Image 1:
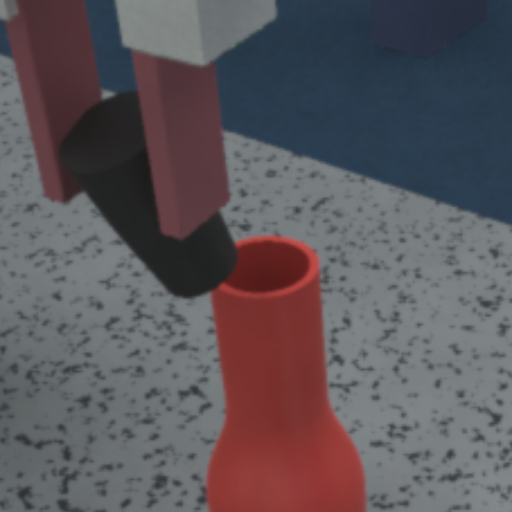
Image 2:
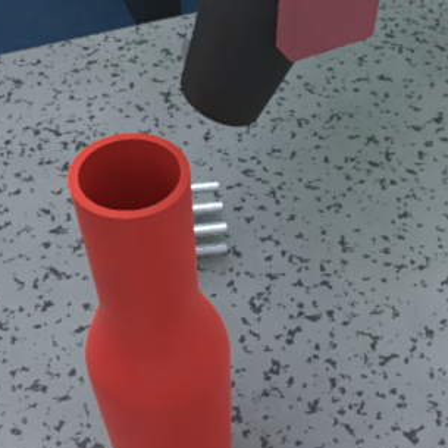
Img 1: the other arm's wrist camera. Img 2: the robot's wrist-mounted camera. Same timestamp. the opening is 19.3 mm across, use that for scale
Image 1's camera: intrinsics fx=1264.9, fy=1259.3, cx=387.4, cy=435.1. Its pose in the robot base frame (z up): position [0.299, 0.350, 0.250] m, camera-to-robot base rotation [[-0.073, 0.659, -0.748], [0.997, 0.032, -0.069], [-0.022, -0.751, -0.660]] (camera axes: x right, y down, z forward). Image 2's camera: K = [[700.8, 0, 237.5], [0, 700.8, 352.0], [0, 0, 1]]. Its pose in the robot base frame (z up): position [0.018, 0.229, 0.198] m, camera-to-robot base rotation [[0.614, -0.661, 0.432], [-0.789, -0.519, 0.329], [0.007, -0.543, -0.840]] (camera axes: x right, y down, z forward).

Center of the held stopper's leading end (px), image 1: (200, 266)
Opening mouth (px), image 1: (263, 266)
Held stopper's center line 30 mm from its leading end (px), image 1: (124, 150)
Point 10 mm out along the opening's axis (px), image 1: (259, 224)
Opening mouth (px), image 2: (129, 173)
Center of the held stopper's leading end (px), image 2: (221, 95)
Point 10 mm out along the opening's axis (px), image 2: (122, 130)
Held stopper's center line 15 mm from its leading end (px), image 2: (253, 23)
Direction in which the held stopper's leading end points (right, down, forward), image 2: [-0.37, 0.50, 0.79]
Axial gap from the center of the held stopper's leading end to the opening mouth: 11.0 mm
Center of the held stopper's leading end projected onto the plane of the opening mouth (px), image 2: (222, 143)
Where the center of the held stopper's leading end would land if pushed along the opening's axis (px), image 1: (207, 314)

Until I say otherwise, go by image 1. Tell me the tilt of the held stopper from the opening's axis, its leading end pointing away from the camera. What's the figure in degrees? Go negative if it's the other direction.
9

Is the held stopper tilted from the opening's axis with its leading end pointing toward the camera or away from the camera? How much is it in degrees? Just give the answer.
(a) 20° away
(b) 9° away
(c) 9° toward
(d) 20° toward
b

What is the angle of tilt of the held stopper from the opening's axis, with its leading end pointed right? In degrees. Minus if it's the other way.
19

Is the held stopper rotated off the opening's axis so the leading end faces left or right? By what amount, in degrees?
Right, 19°

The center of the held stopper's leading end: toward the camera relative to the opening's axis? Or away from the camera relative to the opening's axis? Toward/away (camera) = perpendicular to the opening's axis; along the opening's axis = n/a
Toward

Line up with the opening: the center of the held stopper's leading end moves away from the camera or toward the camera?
Away

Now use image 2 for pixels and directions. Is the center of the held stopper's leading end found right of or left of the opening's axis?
Right
